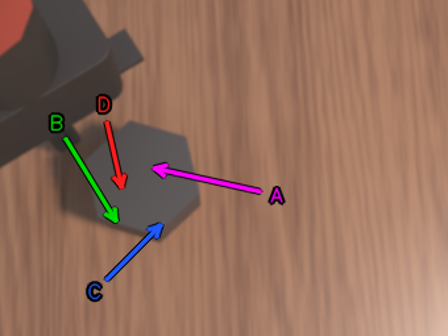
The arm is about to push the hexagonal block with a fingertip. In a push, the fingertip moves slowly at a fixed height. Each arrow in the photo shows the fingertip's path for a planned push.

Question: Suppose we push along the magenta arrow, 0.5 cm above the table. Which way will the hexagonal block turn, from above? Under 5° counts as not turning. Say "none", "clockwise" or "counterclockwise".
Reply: counterclockwise
